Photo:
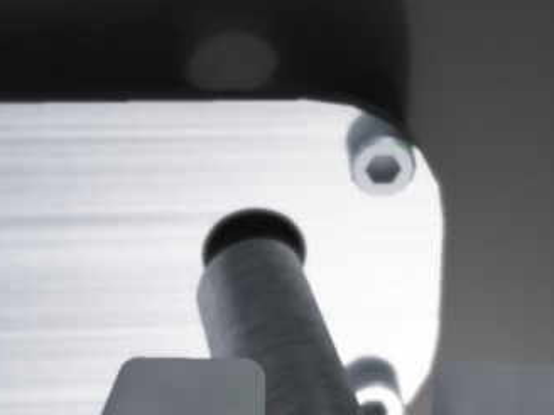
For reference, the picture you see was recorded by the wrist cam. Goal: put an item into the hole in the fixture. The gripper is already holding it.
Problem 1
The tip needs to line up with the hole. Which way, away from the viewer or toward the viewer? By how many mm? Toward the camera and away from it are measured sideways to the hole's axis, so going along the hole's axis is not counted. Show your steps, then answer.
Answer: Tip at [249, 284], hole at [254, 253]
Gap along the axis ≈ 14.1 mm
Pushed straight in, it lands at [255, 178]
Its miss has a component of 75.4 px toward the viewer
Scale that way ≈ 10.37 px/mm
Offset = 75.4 / 10.37 = 7.3 mm
Final answer: 7.3 mm away
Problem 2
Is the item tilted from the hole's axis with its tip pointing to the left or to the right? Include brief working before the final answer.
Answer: Tip at [249, 284]
10 mm back along its center line: [280, 376]
If it were straight, that would be at [244, 382]
The difference has a component of 36.1 px to the right
At about 15.49 px/mm, that's 36.1 / 15.49 = 2.3 mm
Its back end leans asin(2.3 / 10) = 13° that way, so its tip points to the left
Final answer: left
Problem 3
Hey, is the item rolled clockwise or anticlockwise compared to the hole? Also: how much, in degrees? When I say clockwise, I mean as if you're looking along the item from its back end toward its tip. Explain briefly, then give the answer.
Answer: Across its tip, its midline runs from [201, 292] to [296, 276]
Matched to the hole, that would run from [201, 292] to [296, 276]
So it's rolled about 0°
Final answer: 0 deg
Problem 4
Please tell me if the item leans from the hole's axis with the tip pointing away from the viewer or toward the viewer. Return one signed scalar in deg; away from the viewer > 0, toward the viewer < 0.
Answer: 1
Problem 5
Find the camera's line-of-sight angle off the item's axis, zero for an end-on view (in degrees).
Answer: 37
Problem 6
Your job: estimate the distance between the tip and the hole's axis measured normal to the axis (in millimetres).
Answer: 7.3
